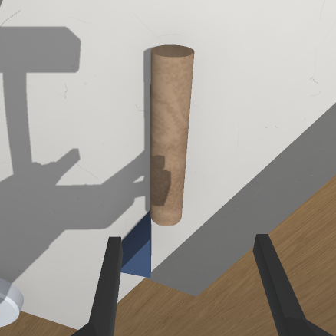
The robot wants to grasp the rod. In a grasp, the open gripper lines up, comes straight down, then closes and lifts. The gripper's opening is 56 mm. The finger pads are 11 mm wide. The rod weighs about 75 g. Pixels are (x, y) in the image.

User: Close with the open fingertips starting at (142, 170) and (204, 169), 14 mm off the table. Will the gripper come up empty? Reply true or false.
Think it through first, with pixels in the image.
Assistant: Way in: clear.
The fingers overlap it by 18 mm from their tips.
Width at the pads: 31 mm
Once gripped, the pads press on it head-on.
Weight: about 75 g
Center of mass: (168, 146), 27 mm horizontally from the middle of where it's gripped
The pads can hold that.
Answer: false
